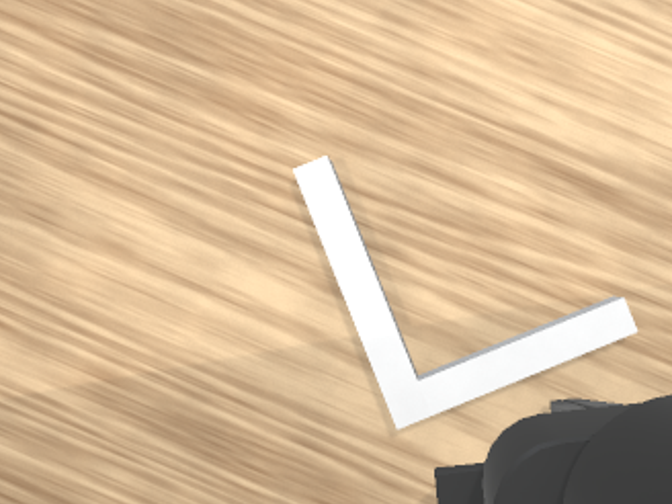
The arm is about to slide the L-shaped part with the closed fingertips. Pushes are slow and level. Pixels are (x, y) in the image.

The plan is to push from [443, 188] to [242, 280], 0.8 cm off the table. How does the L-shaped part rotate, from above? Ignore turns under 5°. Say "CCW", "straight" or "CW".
CCW
